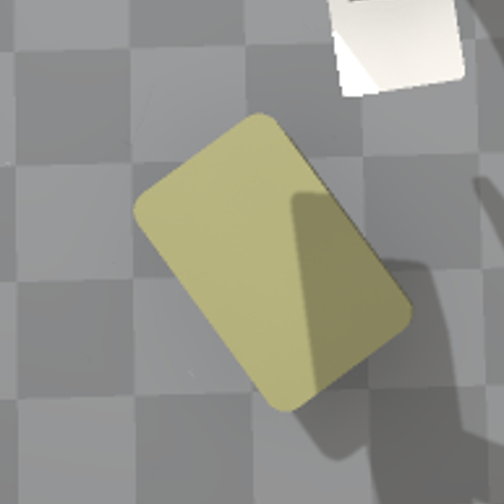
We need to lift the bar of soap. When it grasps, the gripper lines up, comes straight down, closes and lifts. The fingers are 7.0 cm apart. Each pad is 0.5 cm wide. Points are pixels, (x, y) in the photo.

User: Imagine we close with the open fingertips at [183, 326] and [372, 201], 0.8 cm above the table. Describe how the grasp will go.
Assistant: It's held firmly, and lifts cleanly.
